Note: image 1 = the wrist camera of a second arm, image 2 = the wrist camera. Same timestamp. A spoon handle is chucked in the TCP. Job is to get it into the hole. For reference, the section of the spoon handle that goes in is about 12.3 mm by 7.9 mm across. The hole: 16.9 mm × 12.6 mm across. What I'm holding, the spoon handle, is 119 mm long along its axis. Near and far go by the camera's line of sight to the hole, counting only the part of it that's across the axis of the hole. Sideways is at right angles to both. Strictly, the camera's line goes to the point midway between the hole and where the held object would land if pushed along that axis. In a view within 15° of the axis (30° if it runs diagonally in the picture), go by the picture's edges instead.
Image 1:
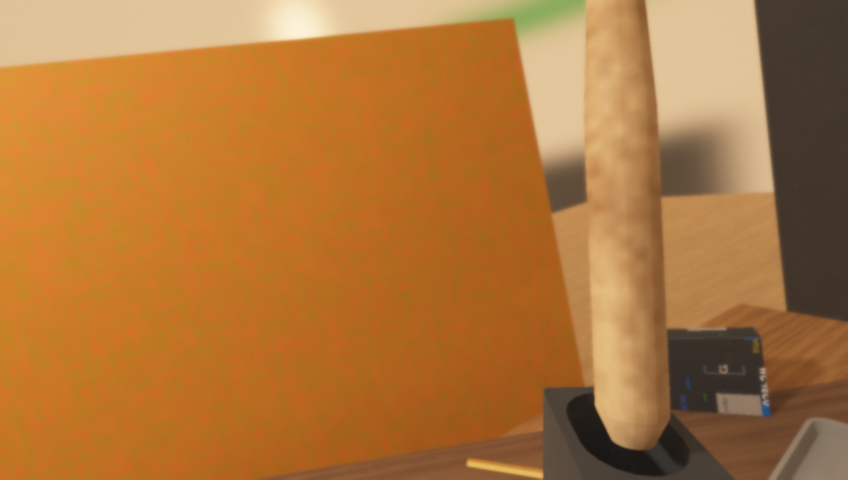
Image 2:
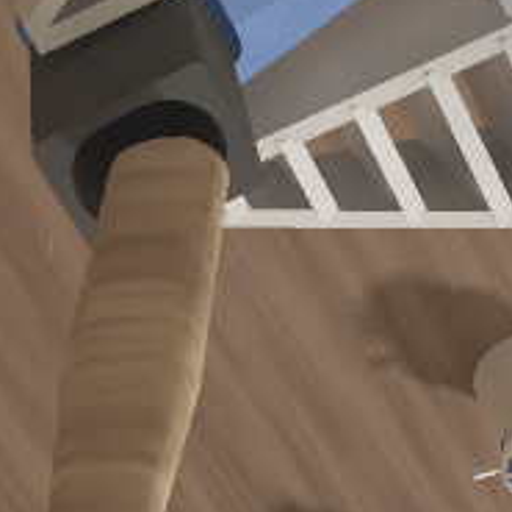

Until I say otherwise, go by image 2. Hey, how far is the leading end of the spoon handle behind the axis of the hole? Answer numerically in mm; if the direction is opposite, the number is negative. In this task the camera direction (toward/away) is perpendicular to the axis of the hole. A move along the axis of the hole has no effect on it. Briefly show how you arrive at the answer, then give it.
Image 2: leading end at x=172, y=157, hole at x=149, y=165
Image 1: leading end at x=631, y=435, hole at x=622, y=427
Let g be the gap along the axis, d the offset away from image 2's camera, and s the offset to the right in image 2
s ≈ 2.5 mm
In image 2 it looks -0.4 mm out along the axis: 0.42 g + 0.91 d - 0.01 s = -0.4
In image 1 it looks -0.6 mm out along the axis: 0.84 g - 0.05 d - 0.54 s = -0.6
Solving: g = 0.8 mm, d = -0.8 mm
Final answer: -0.8
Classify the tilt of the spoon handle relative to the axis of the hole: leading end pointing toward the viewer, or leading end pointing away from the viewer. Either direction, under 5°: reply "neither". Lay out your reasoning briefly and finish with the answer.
Leading end at x=172, y=157
50 mm back along its center line: x=116, y=453
If it were straight, that would be at x=218, y=412
The difference has a component of 29.8 px away from the viewer
At about 10.36 px/mm, that's 29.8 / 10.36 = 2.9 mm
Its back end leans asin(2.9 / 50) = 3° that way, so its leading end points toward the viewer
Final answer: neither
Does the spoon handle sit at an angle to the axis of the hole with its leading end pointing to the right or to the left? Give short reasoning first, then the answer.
Leading end at x=172, y=157
50 mm back along its center line: x=116, y=453
If it were straight, that would be at x=218, y=412
The difference has a component of 107.5 px to the left
At about 12.21 px/mm, that's 107.5 / 12.21 = 8.8 mm
Its back end leans asin(8.8 / 50) = 10° that way, so its leading end points to the right
Final answer: Right
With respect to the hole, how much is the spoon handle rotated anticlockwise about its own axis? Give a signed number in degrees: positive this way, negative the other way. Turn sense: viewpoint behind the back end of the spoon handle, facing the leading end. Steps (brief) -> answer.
Across its leading end, its midline runs from x=137, y=160 to x=207, y=155
Matched to the hole, that would run from x=141, y=170 to x=203, y=144
So it's rolled about 20° clockwise
Final answer: -20
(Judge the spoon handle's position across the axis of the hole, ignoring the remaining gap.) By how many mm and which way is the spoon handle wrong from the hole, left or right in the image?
2.5 mm right
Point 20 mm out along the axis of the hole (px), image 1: x=628, y=278
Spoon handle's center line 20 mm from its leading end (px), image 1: x=624, y=272
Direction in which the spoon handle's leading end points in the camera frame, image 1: [0.03, 1.00, -0.01]
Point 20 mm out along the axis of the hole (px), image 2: x=162, y=252
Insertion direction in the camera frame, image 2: [-0.09, -0.47, 0.88]
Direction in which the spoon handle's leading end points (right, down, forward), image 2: [0.08, -0.54, 0.84]
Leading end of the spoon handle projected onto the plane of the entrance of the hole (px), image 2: x=171, y=154
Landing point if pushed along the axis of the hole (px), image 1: x=631, y=441
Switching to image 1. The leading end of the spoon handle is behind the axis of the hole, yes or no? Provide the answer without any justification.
No
